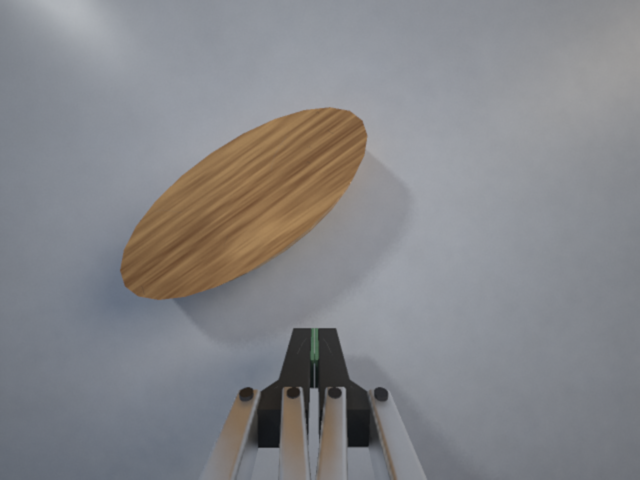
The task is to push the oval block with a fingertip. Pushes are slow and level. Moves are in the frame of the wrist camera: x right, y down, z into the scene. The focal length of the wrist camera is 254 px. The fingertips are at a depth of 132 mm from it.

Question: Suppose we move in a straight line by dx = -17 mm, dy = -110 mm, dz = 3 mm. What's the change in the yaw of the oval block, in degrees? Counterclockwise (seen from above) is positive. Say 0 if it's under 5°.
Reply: 43

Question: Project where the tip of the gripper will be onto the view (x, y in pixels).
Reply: (282, 130)

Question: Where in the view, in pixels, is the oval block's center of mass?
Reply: (251, 205)
